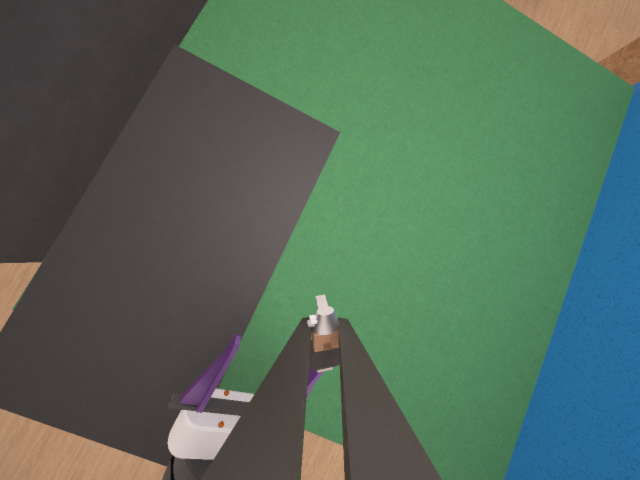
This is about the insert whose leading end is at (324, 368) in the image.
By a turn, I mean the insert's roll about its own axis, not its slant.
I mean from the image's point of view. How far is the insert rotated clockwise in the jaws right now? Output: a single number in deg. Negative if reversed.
-13

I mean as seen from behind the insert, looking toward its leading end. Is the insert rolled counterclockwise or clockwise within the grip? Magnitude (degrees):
13° counterclockwise
